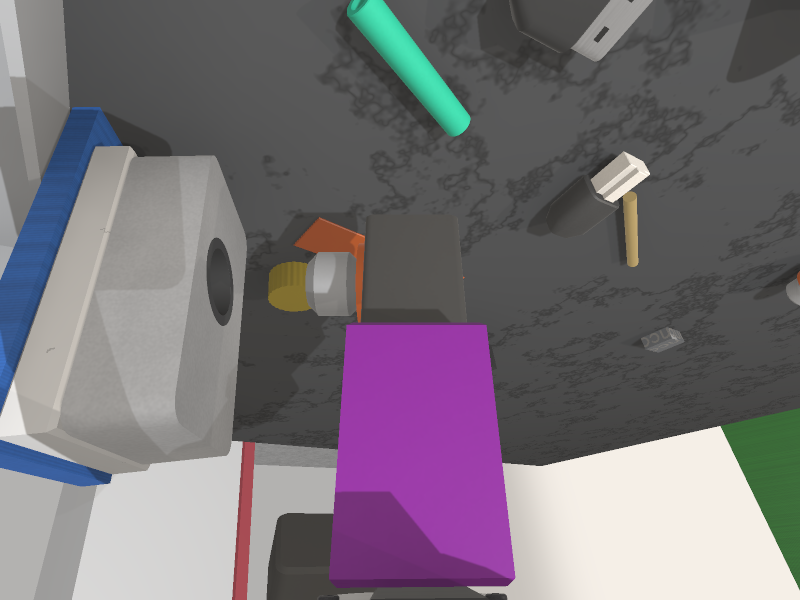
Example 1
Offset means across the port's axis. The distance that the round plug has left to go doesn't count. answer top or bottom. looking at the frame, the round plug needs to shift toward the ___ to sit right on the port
top
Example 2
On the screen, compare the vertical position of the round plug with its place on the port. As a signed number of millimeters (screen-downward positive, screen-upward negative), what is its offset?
+2.0 mm
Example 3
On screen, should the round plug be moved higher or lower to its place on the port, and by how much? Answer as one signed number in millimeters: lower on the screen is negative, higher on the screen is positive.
+2.0 mm
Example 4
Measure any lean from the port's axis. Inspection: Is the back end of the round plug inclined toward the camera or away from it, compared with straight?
The back end is inclined 7° toward the camera.
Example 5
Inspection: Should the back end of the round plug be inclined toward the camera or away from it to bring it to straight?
The back end should be inclined 7° away from the camera.
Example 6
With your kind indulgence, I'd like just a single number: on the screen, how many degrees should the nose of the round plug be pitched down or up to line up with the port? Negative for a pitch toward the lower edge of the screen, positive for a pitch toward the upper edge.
-3°
